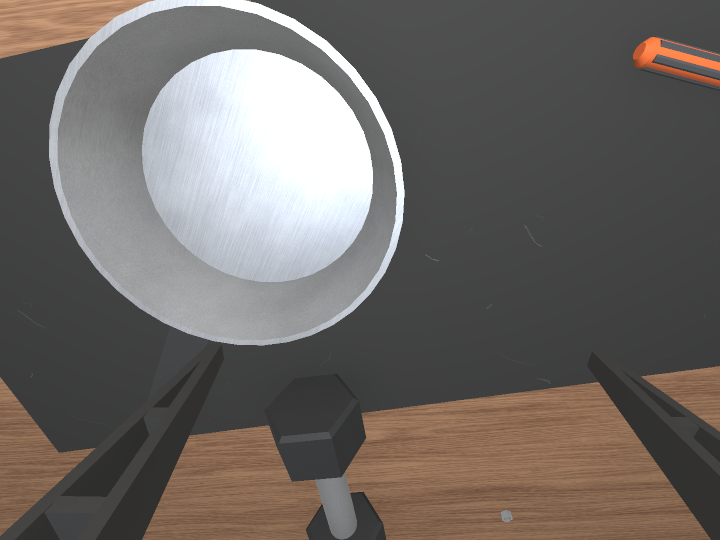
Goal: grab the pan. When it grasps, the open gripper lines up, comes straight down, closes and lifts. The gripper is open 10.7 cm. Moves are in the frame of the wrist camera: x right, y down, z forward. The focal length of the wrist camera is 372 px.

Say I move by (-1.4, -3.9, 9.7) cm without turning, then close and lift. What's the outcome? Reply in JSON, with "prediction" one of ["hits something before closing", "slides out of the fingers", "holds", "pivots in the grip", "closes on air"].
{"prediction": "pivots in the grip"}

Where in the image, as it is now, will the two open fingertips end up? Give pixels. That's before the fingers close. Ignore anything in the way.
(262, 242) and (455, 245)
